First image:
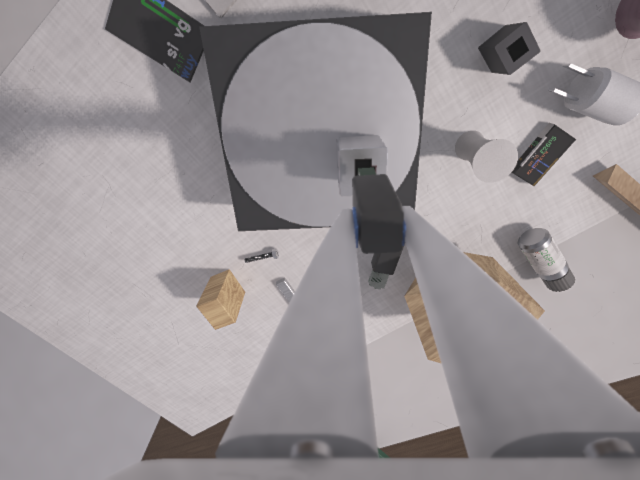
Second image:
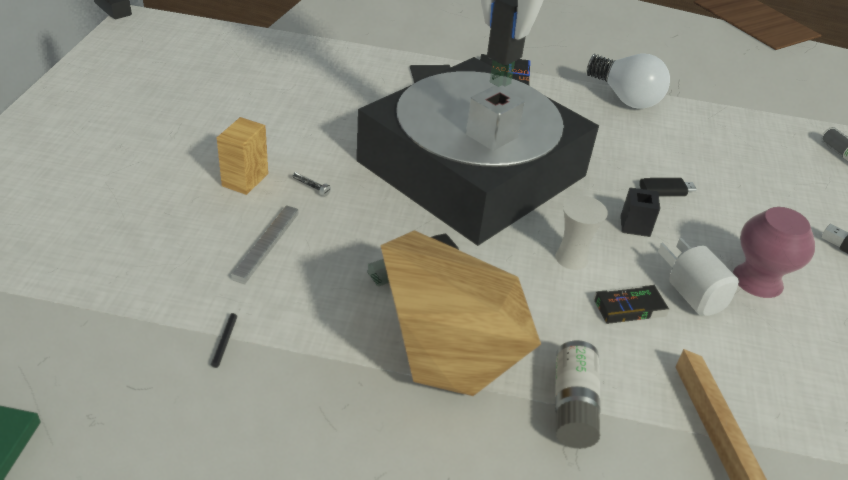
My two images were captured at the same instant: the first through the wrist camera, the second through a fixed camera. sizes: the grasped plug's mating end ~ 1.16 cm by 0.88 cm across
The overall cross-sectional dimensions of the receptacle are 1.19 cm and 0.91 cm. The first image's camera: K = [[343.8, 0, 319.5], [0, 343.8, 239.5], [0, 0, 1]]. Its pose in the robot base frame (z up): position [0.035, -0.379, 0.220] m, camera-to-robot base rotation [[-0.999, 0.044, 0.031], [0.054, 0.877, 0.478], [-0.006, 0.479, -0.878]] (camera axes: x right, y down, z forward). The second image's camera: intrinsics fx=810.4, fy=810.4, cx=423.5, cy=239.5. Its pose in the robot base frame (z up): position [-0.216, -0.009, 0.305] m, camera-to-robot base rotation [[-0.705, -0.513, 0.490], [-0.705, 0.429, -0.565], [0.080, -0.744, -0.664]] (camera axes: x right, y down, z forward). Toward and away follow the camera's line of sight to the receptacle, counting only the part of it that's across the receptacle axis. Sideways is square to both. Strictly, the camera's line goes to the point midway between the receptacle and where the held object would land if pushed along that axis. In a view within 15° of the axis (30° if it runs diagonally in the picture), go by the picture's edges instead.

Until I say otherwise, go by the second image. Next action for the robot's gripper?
It's lined up and straight, so guide it straight in.
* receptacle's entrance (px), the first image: (363, 172)
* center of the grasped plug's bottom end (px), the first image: (366, 180)
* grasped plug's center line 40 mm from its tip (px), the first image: (378, 220)
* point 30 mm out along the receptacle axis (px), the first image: (371, 196)
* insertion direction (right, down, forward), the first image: [0.01, -0.48, 0.88]
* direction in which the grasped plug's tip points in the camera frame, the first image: [0.01, -0.48, 0.88]
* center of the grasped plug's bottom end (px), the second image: (500, 81)
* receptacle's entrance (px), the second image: (497, 98)
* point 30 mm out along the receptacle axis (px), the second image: (505, 50)
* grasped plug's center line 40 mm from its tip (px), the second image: (510, 14)
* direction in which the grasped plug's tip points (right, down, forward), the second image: [-0.07, 0.75, 0.66]
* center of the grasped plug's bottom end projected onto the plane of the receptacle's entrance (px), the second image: (497, 99)
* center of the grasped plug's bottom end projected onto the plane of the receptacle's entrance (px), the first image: (363, 172)
